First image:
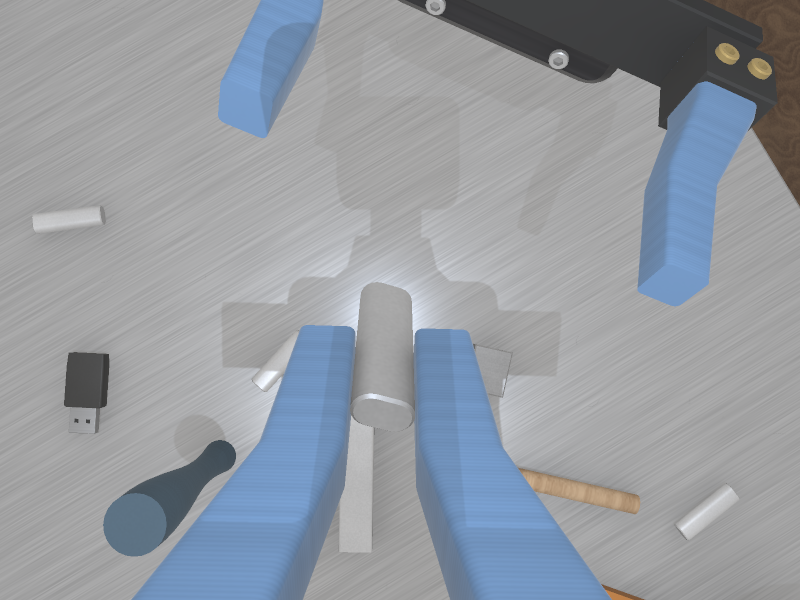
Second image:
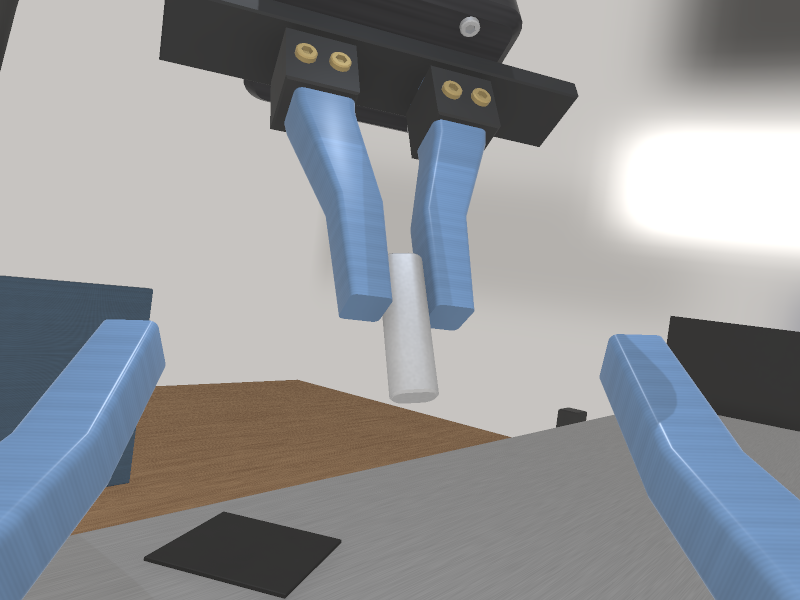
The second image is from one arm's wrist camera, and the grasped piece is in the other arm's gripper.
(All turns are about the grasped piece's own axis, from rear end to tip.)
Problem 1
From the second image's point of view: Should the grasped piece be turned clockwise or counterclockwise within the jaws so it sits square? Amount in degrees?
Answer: clockwise, 17°

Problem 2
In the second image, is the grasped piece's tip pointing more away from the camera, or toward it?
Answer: toward

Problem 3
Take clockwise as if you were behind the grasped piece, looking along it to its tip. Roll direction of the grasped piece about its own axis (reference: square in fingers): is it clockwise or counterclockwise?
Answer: clockwise

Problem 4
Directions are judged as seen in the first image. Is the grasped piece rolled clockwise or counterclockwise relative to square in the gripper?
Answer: clockwise
